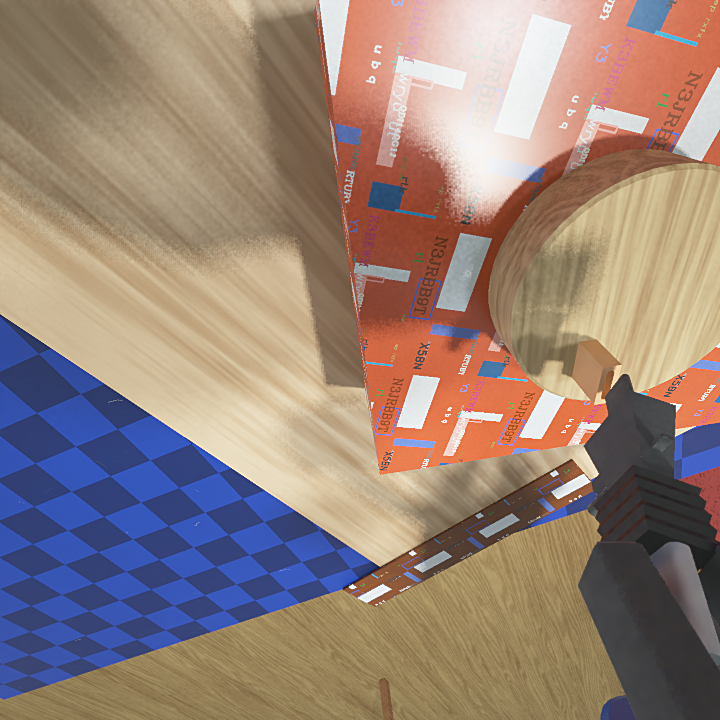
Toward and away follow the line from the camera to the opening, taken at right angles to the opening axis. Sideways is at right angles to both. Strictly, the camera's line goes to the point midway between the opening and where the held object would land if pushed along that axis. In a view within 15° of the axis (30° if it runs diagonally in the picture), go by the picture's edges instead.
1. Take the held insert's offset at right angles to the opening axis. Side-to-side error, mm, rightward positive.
1.5 mm
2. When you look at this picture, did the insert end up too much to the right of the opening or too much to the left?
right
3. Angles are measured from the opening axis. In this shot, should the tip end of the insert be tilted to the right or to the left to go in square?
It should be tilted to the left.
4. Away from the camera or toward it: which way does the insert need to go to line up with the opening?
away
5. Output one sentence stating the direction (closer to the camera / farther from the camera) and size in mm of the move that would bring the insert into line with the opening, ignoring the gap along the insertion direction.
Move it 1.4 mm farther from the camera.
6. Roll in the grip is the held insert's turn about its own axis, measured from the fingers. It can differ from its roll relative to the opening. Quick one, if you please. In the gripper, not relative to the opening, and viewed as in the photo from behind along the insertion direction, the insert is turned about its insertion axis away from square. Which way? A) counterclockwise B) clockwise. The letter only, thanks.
B
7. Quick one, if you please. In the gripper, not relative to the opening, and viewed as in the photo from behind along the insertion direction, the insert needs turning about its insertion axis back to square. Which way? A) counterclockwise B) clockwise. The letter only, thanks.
A
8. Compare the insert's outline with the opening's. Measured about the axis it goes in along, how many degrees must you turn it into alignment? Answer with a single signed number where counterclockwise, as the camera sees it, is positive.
+18.0 degrees
